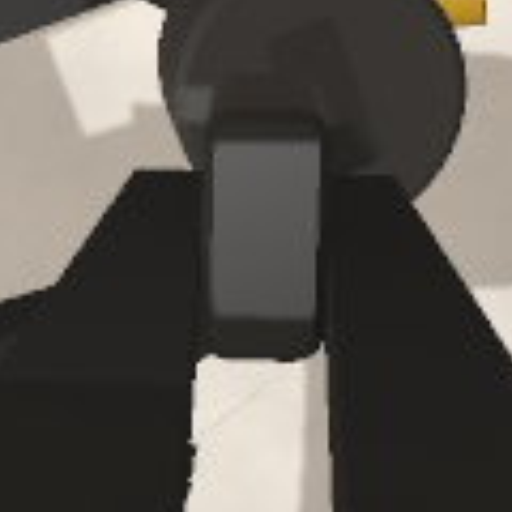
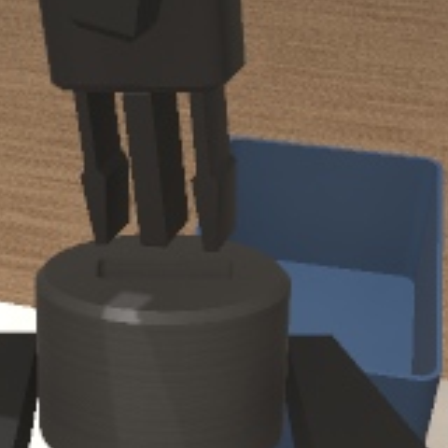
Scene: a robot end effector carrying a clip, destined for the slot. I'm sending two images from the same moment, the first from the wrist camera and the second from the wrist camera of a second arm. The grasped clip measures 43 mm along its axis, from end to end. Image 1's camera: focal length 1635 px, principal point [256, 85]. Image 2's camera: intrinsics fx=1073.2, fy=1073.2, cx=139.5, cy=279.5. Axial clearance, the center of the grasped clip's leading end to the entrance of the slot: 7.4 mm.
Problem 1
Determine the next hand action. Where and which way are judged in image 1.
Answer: Swing the clip's rear end 8° right and 4° down in the image, pivoting on its tip. Roll it 22° counterclockwise, as seen from its rear end. Shift the clip 0.8 cm right and 0.3 cm up in the image. Then guide it straight in.
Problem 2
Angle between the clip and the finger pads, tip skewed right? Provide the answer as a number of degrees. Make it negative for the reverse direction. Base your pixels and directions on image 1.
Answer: 0
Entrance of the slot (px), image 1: [324, 101]
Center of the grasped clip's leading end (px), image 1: [263, 143]
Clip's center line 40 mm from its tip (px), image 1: [264, 230]
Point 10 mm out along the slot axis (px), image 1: [341, 121]
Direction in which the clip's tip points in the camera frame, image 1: [0.00, -0.15, 0.99]
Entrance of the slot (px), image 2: [165, 268]
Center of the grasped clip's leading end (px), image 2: [165, 235]
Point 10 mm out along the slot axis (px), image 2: [166, 196]
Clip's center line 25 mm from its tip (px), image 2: [143, 36]
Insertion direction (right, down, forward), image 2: [0.00, 0.94, 0.34]
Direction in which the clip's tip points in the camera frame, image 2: [0.11, 0.89, 0.44]
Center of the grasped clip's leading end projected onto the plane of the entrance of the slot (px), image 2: [165, 290]
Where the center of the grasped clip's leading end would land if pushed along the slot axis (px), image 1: [253, 127]
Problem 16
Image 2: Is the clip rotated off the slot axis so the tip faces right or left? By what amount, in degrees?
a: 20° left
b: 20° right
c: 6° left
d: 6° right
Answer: d
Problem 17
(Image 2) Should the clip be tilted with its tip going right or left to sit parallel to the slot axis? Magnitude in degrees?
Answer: Left, 6°
